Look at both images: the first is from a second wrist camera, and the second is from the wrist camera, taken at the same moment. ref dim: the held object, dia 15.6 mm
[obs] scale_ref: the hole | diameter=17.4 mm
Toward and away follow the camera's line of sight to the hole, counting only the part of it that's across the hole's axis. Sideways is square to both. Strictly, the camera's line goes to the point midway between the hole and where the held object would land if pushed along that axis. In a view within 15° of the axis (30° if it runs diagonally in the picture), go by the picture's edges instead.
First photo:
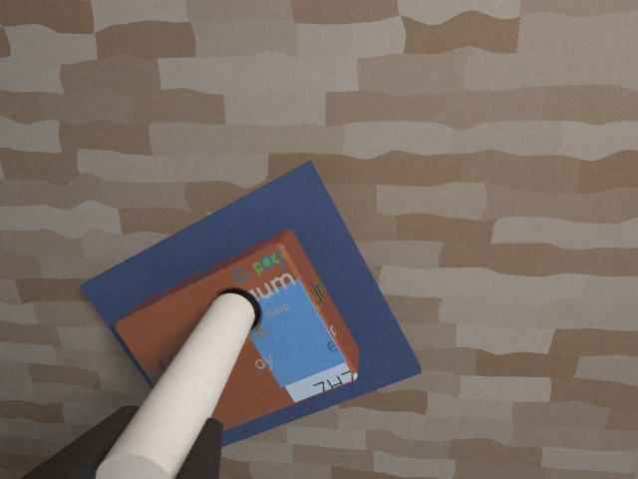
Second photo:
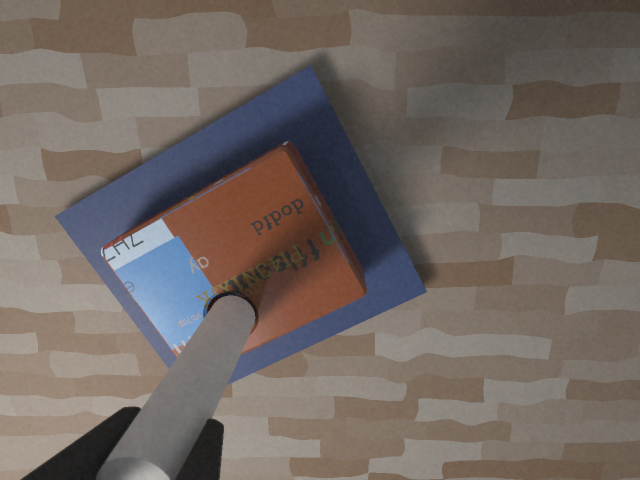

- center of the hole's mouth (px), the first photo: (235, 312)
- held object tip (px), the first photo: (232, 314)
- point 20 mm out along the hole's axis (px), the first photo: (215, 342)
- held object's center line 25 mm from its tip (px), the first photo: (209, 353)
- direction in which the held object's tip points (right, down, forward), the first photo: [0.08, -0.30, 0.95]
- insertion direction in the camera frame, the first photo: [0.13, -0.30, 0.95]
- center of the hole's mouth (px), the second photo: (230, 315)
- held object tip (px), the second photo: (233, 316)
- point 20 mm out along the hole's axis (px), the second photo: (216, 347)
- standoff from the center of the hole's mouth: 0.5 mm
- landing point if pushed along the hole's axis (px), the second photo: (233, 315)
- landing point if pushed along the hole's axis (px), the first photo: (232, 313)
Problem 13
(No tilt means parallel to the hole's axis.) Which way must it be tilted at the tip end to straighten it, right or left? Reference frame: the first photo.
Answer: right
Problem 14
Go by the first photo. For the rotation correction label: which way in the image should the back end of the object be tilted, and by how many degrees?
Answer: Left, 3°
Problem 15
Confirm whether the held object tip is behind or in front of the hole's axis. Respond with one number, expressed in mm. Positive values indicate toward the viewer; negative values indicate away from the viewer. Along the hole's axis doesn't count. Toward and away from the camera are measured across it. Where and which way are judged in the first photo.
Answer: -0.7
